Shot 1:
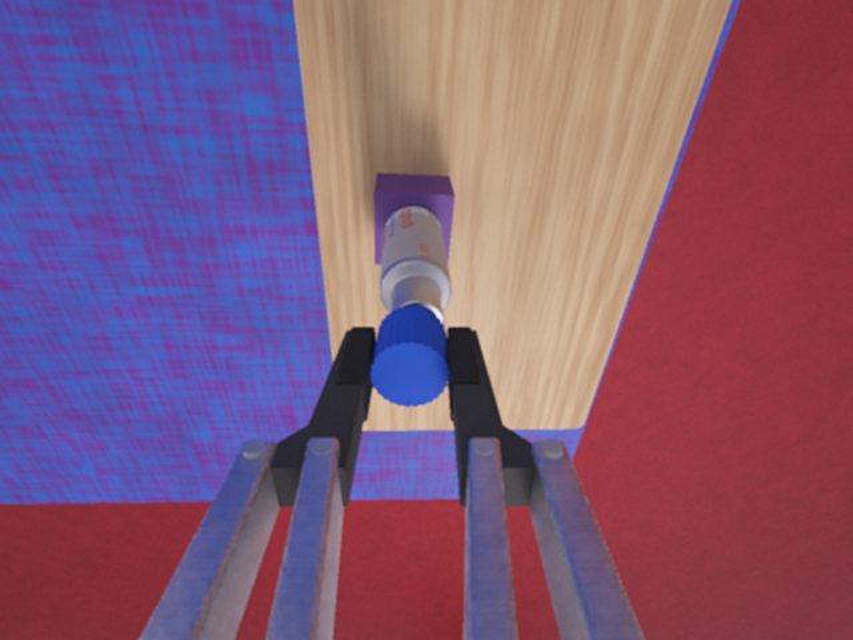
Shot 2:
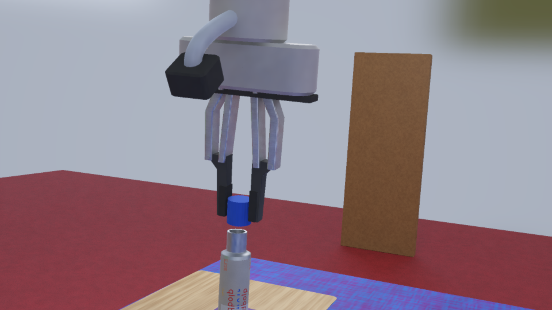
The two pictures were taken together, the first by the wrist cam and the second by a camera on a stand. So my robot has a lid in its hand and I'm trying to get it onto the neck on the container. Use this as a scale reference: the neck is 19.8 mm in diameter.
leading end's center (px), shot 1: [412, 335]
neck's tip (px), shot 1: [417, 324]
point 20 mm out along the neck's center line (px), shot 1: [418, 358]
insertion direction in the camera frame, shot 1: [-0.04, -0.57, 0.82]
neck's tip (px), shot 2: [237, 231]
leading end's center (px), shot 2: [238, 222]
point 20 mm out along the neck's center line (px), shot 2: [238, 211]
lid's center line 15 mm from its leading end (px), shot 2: [239, 207]
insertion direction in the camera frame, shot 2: [-0.06, 0.99, 0.10]
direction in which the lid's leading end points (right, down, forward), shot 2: [-0.06, 0.97, 0.22]
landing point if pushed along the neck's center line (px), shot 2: [238, 231]
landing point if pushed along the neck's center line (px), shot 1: [411, 320]

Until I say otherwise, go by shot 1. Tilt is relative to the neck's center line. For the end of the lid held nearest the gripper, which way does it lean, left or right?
left

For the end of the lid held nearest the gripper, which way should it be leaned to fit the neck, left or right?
right

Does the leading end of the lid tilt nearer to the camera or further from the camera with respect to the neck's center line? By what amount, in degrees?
further, 6.6°

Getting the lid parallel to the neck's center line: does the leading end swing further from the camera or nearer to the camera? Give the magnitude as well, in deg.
nearer, 6.6°

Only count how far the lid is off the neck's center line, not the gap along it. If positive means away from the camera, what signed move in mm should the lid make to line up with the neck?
+1.7 mm

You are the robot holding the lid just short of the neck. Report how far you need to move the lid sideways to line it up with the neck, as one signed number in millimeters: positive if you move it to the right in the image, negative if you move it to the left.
+2.1 mm

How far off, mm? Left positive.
2.1 mm

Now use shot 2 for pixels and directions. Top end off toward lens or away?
toward

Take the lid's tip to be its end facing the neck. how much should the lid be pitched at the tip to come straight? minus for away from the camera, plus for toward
+7.0°

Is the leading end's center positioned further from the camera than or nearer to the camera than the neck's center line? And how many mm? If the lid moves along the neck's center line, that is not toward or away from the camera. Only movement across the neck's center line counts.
nearer, 2.4 mm

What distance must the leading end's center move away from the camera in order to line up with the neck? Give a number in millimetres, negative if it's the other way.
2.4
